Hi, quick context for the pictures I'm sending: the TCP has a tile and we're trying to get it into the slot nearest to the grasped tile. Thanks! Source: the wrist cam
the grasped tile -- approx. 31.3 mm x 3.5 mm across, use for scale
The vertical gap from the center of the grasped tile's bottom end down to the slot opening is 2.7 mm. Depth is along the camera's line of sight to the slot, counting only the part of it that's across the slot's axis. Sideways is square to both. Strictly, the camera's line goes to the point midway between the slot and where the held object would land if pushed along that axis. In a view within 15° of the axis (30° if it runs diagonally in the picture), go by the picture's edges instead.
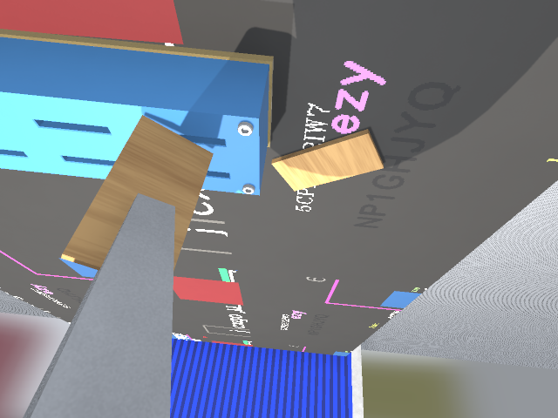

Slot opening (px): (188, 139)
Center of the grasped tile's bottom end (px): (178, 137)
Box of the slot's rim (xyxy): [150, 132, 225, 146]
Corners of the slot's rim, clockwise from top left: (150, 132), (224, 139), (225, 146), (153, 138)
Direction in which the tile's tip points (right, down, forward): [0.12, -0.81, 0.58]
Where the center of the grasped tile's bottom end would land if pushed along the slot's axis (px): (179, 132)
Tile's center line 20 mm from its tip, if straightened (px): (164, 174)

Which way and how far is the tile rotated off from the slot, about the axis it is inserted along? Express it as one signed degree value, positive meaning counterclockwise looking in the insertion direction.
-33°

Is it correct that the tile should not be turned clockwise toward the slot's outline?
Yes

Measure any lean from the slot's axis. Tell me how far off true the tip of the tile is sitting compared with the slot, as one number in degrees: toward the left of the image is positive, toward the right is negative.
-2°

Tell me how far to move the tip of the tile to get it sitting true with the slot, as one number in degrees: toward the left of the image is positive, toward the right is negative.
2°

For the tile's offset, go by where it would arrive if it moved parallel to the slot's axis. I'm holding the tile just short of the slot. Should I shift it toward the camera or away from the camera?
I should shift it away from the camera.

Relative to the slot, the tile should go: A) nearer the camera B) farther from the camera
B
